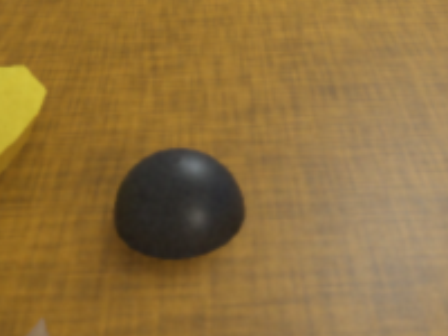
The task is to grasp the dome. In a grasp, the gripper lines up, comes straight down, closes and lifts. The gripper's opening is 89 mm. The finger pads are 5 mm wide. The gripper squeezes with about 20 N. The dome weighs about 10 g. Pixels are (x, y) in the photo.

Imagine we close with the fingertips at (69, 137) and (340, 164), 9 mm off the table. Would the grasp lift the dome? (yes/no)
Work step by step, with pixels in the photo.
Way in: clear.
Between the pads: nothing. They close 1 mm to the side of it.
Answer: no
